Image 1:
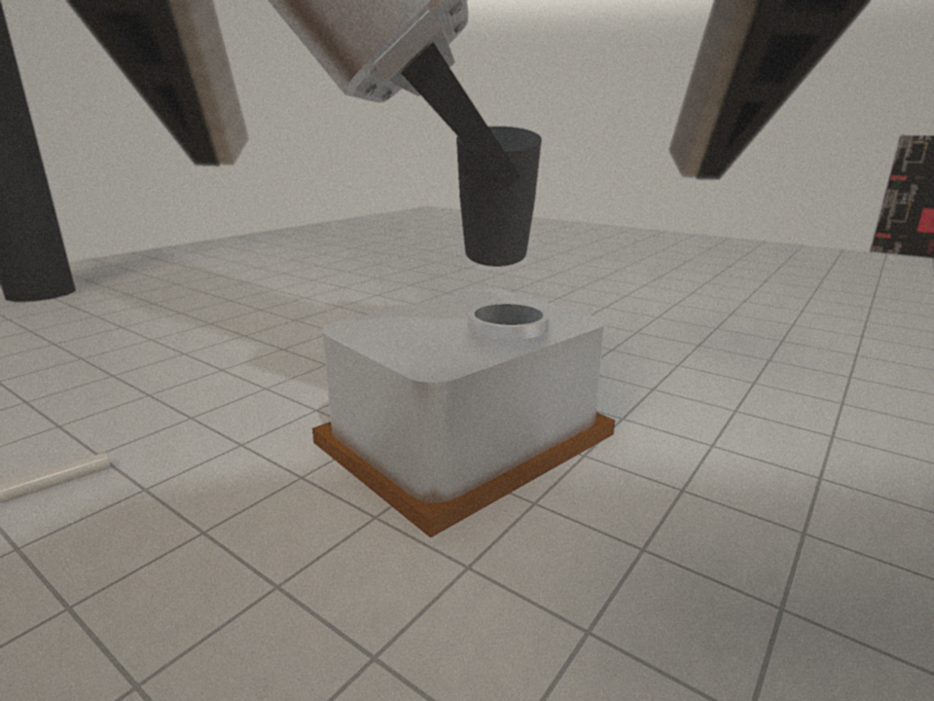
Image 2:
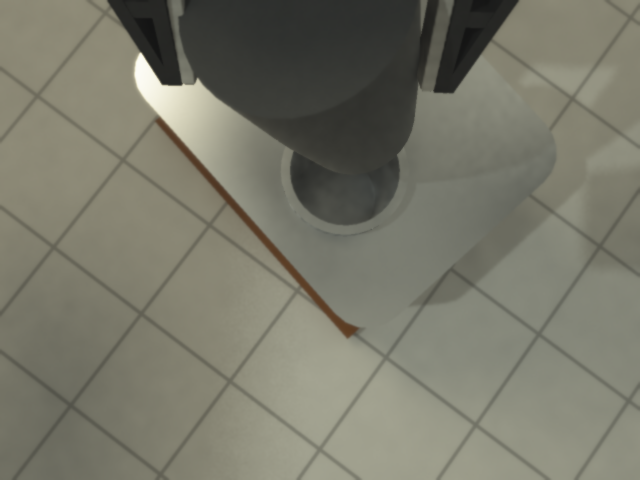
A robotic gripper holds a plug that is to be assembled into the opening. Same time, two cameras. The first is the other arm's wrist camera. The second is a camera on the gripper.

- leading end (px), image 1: (495, 251)
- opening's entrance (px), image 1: (508, 313)
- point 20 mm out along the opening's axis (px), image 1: (510, 267)
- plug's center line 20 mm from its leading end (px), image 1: (497, 204)
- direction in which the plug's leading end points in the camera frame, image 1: [0.01, 0.80, 0.60]
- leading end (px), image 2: (354, 116)
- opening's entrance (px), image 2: (345, 170)
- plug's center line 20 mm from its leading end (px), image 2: (334, 78)
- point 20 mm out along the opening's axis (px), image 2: (352, 151)
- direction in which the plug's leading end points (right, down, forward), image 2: [0.25, 0.08, 0.96]
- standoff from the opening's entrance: 26.4 mm
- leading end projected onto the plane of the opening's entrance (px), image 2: (344, 148)
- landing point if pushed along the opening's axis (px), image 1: (494, 313)
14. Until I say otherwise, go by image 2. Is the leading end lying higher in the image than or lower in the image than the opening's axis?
higher
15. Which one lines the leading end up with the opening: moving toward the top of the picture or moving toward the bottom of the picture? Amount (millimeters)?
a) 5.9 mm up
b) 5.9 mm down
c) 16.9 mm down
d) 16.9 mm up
b
